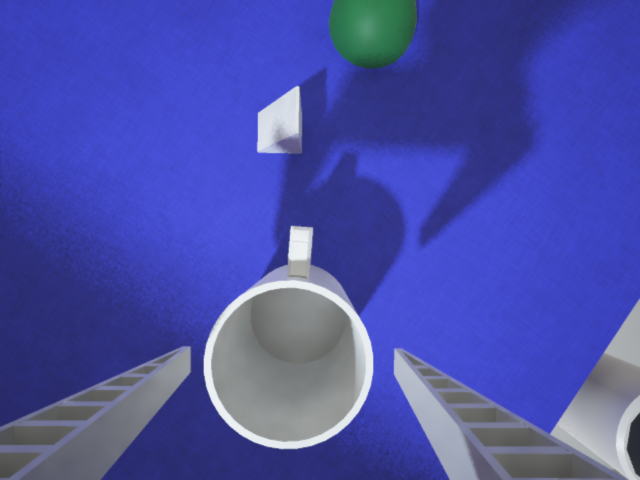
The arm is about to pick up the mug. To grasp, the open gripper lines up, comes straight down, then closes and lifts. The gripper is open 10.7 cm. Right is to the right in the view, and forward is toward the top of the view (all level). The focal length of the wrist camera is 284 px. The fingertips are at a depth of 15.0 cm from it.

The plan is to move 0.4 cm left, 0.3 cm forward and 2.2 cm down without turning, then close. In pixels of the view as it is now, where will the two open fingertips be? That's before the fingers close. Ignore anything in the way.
(199, 338) and (376, 340)

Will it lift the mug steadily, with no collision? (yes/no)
yes
